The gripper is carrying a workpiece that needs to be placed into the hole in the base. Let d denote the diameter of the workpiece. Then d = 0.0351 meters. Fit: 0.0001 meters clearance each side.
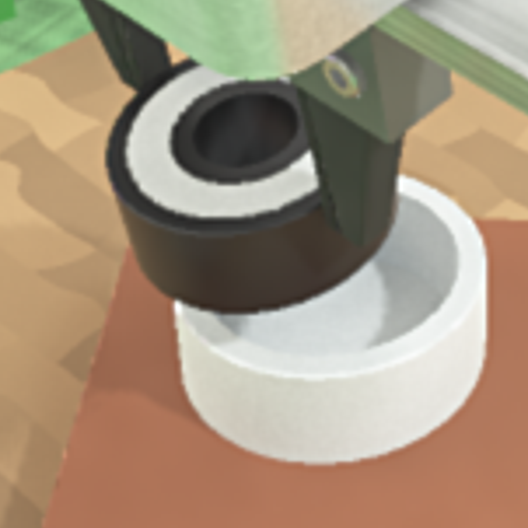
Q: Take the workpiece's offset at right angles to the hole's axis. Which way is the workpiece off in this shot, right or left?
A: It's off to the left.
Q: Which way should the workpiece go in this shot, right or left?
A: It should go right.
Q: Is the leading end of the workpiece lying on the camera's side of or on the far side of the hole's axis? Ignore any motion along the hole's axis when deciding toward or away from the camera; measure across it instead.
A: Camera's side
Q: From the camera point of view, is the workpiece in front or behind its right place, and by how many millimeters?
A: In front, 2.5 mm
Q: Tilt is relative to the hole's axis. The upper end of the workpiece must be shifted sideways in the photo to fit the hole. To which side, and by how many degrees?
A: Right, 7°
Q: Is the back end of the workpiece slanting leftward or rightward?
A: It slants leftward.
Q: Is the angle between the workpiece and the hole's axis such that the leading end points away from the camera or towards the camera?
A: Away
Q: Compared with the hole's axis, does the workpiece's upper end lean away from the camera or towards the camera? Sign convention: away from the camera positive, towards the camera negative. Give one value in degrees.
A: -6
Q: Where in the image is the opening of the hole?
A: [331, 263]
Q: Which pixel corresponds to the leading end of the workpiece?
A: [266, 209]
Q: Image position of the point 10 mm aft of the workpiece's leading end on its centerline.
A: [252, 155]
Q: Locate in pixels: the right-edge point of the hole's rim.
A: [458, 250]
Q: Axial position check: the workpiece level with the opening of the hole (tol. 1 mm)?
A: No
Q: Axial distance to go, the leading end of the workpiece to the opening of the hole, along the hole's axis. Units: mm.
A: 12.7 mm
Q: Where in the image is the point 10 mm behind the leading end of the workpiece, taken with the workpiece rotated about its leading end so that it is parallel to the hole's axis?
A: [261, 148]
